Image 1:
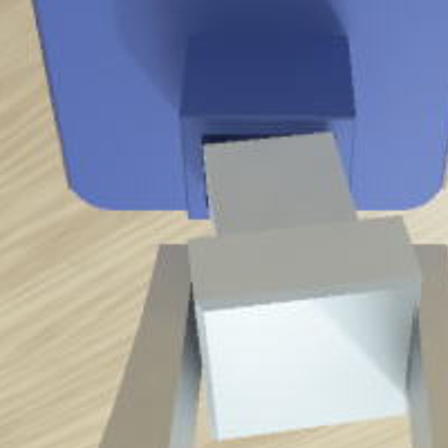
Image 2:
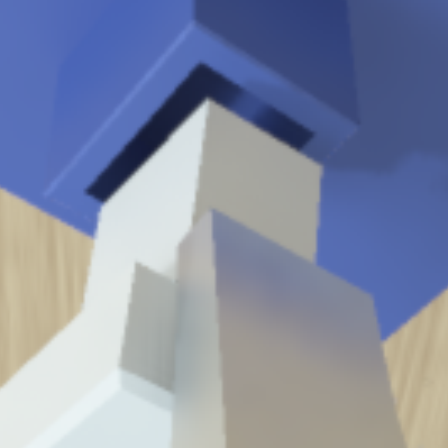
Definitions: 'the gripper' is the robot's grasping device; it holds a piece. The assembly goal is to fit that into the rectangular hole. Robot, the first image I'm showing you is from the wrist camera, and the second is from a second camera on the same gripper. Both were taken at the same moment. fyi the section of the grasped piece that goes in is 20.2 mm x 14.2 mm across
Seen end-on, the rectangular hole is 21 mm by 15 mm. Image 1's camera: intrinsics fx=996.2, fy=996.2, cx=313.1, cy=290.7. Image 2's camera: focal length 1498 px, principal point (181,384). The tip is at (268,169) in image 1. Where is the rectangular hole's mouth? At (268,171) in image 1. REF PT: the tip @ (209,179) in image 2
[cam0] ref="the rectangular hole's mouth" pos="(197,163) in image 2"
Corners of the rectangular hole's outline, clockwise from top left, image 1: (201,133), (334,134), (331,206), (206,206)
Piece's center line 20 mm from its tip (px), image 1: (286,254)
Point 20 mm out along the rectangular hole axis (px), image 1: (267,256)
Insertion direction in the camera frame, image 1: [-0.03, -0.71, 0.70]
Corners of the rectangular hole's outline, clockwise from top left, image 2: (200,60), (316,134), (195,255), (83,192)
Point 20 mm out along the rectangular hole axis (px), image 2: (195,293)
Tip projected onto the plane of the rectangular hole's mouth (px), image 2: (209,171)
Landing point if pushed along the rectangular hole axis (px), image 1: (268,164)
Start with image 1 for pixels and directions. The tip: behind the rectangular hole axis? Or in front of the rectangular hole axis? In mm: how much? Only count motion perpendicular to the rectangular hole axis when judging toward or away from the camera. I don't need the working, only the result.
2 mm in front
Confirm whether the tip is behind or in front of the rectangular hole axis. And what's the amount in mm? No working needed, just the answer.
2 mm in front
